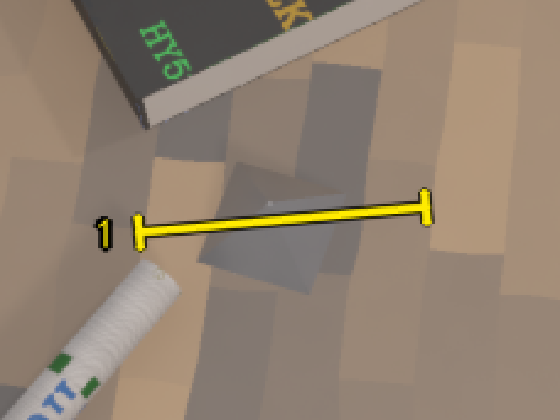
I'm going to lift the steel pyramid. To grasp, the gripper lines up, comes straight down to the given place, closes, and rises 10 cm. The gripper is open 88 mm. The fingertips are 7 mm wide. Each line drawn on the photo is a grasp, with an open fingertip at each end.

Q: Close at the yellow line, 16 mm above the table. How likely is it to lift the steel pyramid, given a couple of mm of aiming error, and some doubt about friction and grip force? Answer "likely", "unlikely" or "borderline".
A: unlikely
